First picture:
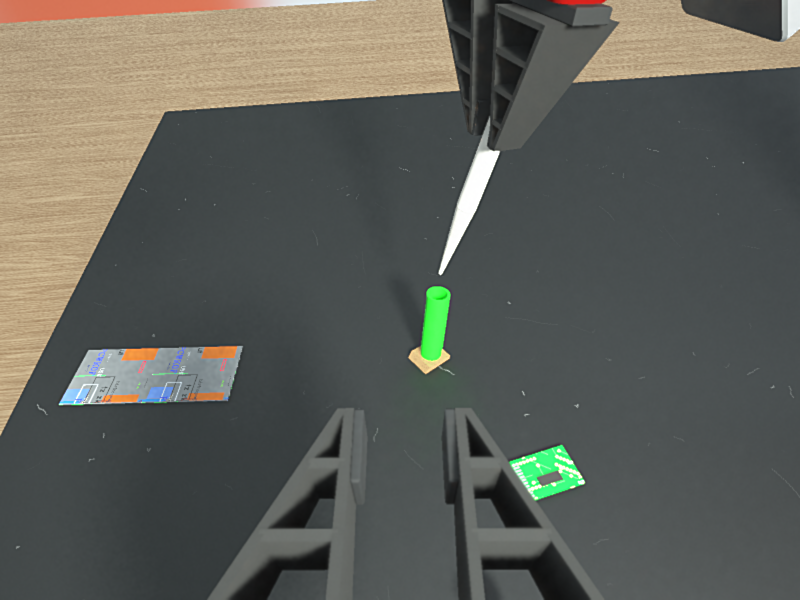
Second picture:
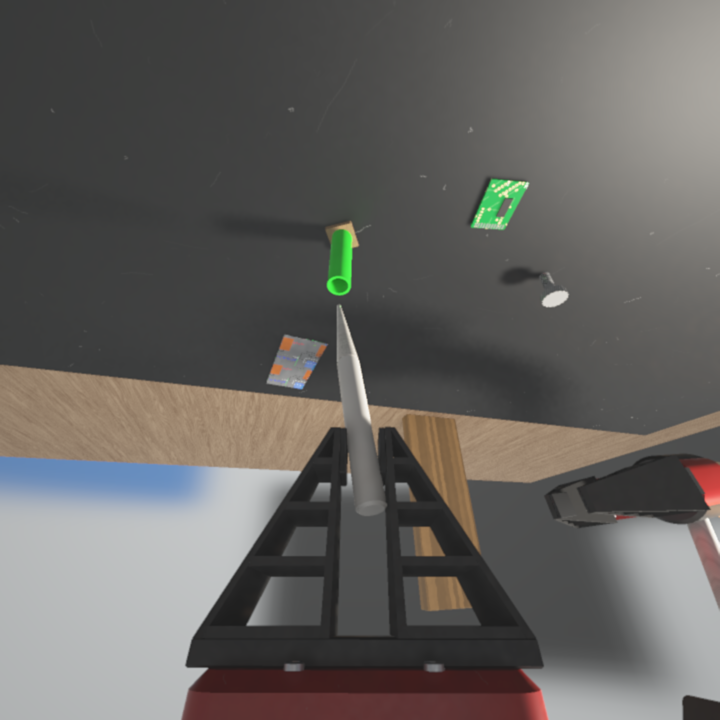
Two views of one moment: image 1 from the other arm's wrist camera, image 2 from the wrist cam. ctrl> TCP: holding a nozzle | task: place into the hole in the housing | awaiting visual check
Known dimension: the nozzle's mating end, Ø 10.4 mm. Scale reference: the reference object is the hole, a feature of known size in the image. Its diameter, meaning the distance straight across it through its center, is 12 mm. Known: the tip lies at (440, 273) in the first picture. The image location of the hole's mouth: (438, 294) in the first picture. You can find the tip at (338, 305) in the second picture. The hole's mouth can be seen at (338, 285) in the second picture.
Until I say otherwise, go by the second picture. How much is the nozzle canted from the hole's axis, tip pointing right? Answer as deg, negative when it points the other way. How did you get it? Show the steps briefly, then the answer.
Tip at (338, 305)
50 mm back along its center line: (348, 364)
If it were straight, that would be at (334, 374)
The difference has a component of 12.6 px right
At about 2.03 px/mm, that's 12.6 / 2.03 = 6.2 mm
Its tail end leans asin(6.2 / 50) = 7° that way, so its tip points left
Final answer: -7
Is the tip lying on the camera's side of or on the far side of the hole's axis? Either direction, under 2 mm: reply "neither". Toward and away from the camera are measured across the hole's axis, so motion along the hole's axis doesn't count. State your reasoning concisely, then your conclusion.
The second picture: tip at (338, 305), hole at (338, 285)
The first picture: tip at (440, 273), hole at (438, 294)
Let g be the gap along the axis, d the offset away from the second picture's camera, and s the offset to the right in the second picture
s ≈ 0.7 mm
In the second picture it looks 11.6 mm out along the axis: 0.63 g + 0.77 d = 11.6
In the first picture it looks 12.7 mm out along the axis: 0.78 g - 0.27 d - 0.57 s = 12.7
Solving: g = 17.2 mm, d = 1.0 mm
Final answer: neither
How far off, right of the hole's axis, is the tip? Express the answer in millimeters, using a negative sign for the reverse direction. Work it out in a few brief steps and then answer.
Tip at (338, 305), hole at (338, 285)
Gap along the axis ≈ 17.2 mm
Pushed straight in, it lands at (339, 287)
Its miss has a component of 1.0 px right
Scale that way ≈ 1.6 px/mm
Offset = 1.0 / 1.6 = 0.6 mm
Final answer: 0.6
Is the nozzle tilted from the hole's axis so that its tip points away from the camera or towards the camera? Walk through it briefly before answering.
Tip at (338, 305)
50 mm back along its center line: (348, 364)
If it were straight, that would be at (334, 374)
The difference has a component of 9.2 px towards the camera
At about 1.2 px/mm, that's 9.2 / 1.2 = 7.7 mm
Its tail end leans asin(7.7 / 50) = 9° that way, so its tip points away from the camera
Final answer: Away
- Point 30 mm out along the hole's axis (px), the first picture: (443, 255)
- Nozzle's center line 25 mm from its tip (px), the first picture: (452, 241)
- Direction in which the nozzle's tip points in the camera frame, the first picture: [-0.23, 0.69, 0.68]
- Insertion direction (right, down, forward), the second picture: [0.00, -0.79, 0.62]
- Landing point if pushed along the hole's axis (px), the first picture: (437, 294)
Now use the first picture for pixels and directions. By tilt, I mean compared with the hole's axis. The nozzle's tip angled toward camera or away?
away
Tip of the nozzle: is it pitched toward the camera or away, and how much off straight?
Away, 3°
